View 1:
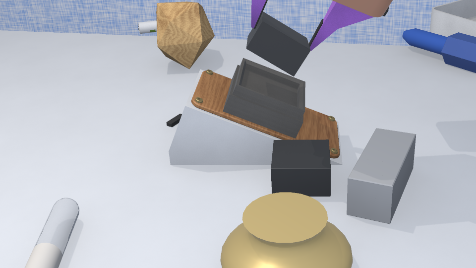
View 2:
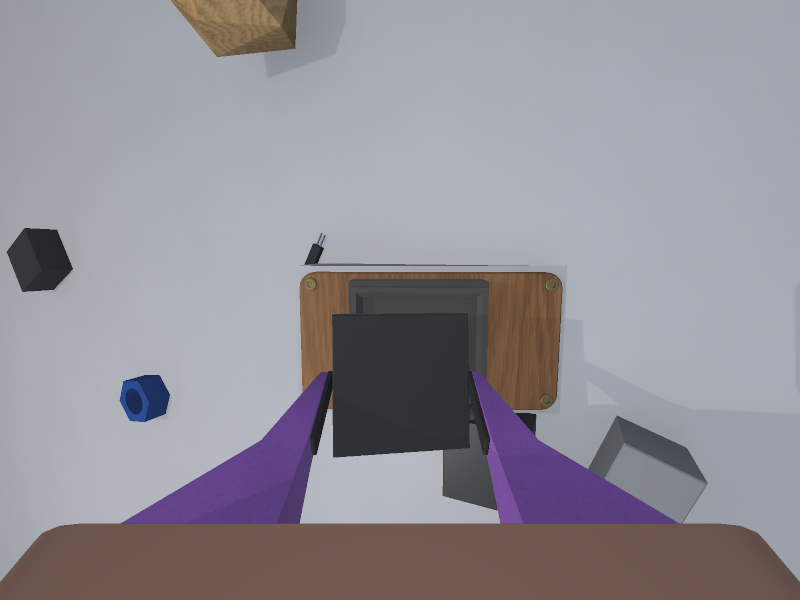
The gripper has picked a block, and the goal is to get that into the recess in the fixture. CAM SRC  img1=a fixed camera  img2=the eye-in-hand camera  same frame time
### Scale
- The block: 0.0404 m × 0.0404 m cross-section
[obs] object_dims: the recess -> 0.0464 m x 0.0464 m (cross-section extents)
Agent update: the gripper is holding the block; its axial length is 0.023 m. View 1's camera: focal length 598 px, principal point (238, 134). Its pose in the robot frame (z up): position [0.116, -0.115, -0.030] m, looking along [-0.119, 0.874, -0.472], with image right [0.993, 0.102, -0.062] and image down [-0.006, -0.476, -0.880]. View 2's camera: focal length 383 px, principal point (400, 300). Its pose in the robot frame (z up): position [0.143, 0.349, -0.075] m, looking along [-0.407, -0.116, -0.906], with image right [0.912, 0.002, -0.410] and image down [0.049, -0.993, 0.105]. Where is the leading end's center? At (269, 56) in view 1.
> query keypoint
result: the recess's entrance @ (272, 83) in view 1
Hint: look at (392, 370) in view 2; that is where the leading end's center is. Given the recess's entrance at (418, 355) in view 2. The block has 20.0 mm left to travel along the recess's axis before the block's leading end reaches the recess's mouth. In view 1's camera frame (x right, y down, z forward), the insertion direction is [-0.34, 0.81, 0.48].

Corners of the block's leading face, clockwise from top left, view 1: (247, 36), (291, 62), (293, 76), (245, 48)
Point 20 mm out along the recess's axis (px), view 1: (282, 60)
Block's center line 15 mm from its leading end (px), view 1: (280, 39)
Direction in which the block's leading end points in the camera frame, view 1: [-0.50, 0.80, 0.33]
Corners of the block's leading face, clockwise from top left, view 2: (333, 313), (447, 312), (448, 425), (333, 432)
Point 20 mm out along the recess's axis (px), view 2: (421, 369)
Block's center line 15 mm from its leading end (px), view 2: (398, 378)
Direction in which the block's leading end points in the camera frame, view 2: [-0.16, 0.02, 0.99]
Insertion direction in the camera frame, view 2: [0.01, -0.12, 0.99]
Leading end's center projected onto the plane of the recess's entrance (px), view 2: (393, 355)
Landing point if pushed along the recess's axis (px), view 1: (260, 78)

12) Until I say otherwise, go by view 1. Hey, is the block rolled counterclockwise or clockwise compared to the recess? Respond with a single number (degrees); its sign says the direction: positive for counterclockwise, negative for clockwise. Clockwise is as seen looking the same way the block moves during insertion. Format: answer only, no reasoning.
0

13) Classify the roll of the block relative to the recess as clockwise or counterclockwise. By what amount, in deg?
0 degrees

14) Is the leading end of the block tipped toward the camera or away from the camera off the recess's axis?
Toward

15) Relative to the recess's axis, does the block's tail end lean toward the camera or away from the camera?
Away

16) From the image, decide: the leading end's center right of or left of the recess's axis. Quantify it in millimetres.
Left, 10.2 mm

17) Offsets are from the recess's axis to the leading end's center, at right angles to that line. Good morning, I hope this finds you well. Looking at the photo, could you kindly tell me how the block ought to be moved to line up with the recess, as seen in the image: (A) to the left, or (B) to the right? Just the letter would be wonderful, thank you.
B

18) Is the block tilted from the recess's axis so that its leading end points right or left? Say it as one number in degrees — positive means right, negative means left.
-9

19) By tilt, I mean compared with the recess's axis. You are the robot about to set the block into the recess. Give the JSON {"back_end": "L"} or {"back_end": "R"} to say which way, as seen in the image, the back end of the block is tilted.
{"back_end": "R"}
